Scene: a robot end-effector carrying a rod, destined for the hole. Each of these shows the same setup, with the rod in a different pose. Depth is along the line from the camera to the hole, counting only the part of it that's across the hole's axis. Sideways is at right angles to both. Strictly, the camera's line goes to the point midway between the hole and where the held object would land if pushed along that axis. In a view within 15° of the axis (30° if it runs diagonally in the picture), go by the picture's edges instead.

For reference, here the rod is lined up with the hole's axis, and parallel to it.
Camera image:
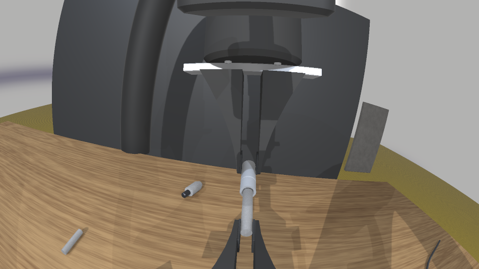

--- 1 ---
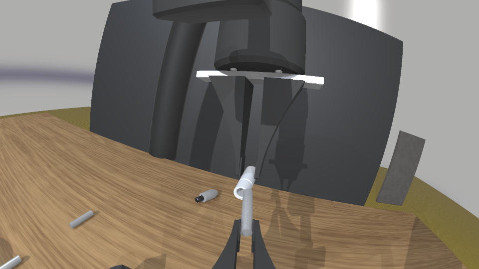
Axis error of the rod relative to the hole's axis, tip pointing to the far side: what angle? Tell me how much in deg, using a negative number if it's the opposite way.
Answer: -2
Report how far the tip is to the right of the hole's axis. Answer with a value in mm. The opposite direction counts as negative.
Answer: 4.0
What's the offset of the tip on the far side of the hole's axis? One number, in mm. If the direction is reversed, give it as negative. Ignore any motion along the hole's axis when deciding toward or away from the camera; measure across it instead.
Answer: -3.9
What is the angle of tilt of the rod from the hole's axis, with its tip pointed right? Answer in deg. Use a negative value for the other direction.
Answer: -13
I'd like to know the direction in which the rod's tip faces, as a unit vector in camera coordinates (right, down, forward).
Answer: [0.06, -0.40, 0.92]

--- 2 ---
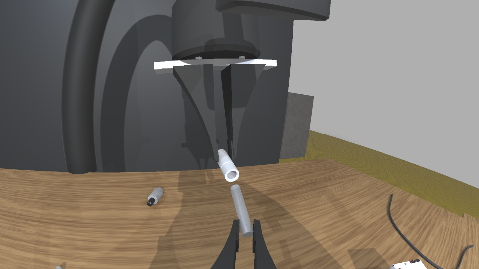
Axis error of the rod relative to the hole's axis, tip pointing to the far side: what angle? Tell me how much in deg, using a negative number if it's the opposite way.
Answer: -8
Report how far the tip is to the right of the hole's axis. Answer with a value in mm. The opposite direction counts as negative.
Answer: -2.3
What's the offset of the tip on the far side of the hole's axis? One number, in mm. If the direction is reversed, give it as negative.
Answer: -2.6
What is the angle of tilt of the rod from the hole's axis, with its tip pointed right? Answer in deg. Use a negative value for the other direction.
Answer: 10
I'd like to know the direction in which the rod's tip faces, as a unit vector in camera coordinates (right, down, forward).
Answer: [-0.22, -0.55, 0.81]

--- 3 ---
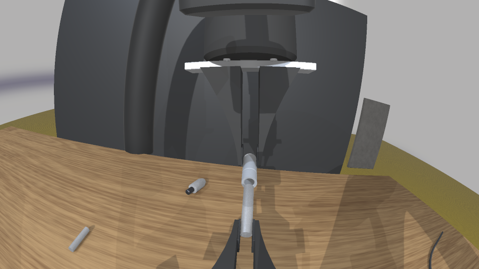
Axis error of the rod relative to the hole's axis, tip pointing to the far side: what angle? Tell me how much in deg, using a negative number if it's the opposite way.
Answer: -10
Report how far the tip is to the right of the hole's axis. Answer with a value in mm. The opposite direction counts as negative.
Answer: -0.2
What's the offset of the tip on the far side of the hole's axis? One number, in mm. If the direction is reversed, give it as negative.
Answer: -3.4
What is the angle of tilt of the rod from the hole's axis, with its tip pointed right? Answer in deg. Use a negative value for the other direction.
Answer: 1
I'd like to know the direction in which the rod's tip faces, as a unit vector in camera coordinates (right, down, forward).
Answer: [0.07, -0.56, 0.83]
